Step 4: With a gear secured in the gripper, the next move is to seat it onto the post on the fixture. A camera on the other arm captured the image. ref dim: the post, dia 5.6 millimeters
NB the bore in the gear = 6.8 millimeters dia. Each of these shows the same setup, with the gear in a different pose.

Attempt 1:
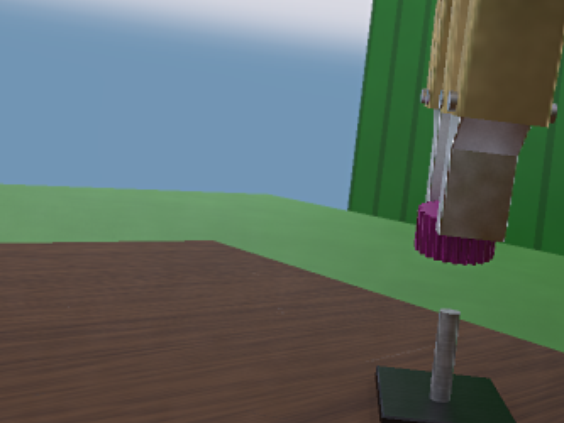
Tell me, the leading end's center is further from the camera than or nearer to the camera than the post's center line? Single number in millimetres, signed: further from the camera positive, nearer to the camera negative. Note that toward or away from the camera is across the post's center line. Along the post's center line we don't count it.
-0.7
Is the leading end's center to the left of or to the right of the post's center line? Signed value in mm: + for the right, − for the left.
-1.0
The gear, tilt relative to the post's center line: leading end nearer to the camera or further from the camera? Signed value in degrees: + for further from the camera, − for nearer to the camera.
11.4

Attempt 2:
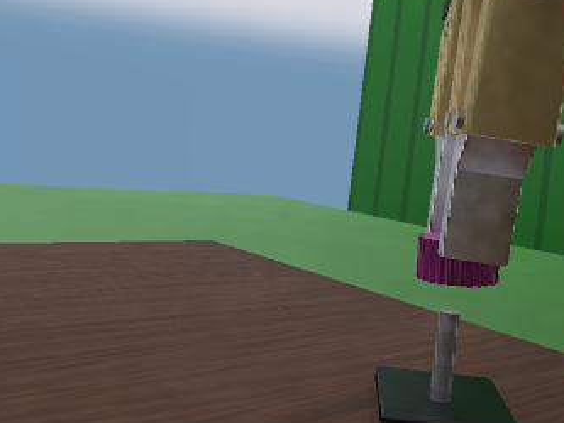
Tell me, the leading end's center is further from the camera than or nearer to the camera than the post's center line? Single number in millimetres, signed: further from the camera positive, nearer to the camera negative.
-4.3
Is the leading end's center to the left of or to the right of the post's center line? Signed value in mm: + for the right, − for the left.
0.8
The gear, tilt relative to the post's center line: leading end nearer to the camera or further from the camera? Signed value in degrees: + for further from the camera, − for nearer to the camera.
0.8

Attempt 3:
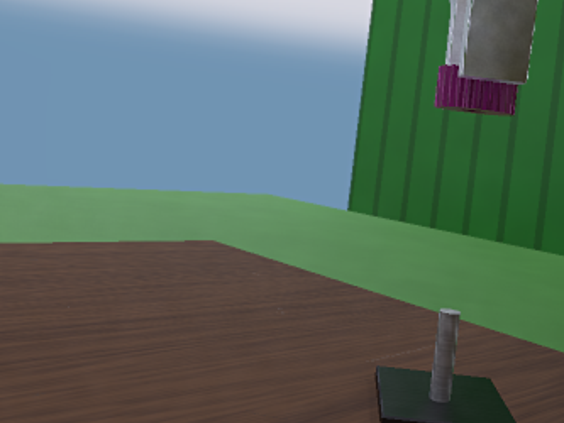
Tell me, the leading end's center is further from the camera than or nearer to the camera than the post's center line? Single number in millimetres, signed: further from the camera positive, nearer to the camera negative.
0.0
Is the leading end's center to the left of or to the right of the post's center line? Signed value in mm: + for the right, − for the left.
0.0
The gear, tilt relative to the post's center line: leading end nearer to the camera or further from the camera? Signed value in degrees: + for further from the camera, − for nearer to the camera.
0.0

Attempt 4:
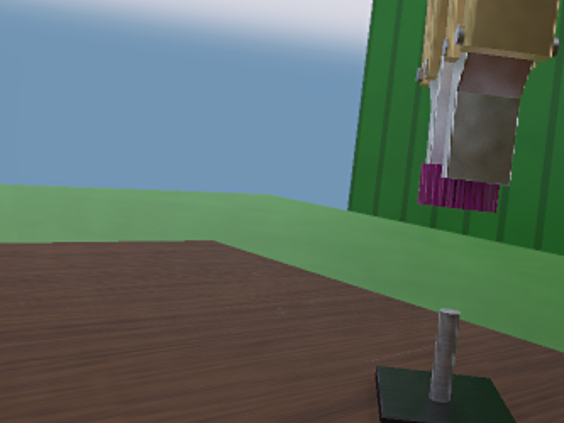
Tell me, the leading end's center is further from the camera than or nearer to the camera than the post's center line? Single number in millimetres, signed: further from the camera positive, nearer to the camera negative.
0.5
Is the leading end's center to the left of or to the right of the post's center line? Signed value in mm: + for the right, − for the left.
-1.5
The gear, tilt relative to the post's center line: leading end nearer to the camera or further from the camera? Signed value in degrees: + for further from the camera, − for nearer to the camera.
-3.5

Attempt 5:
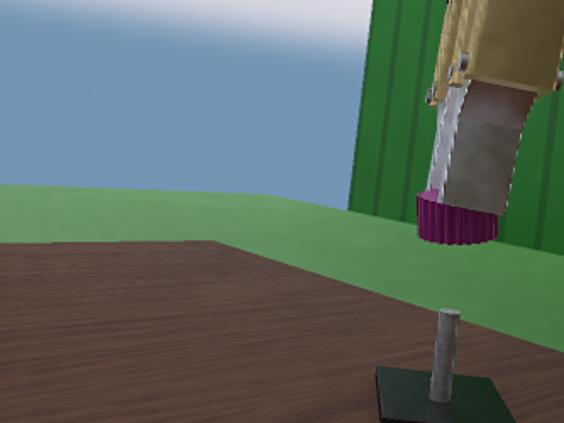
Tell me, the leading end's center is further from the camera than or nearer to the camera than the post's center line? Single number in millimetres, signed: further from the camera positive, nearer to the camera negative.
-0.4
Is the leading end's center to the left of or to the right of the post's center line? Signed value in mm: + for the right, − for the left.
-0.4
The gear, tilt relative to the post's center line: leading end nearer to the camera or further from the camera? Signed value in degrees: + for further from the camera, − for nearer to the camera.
8.5

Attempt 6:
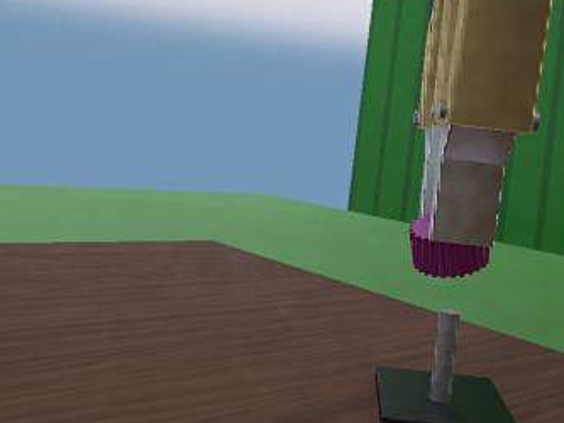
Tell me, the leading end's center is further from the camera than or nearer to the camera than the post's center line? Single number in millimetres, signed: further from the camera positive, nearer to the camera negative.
8.0
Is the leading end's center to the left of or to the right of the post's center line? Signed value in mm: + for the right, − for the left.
-1.3
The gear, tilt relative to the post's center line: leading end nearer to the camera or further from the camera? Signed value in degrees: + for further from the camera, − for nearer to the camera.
18.8
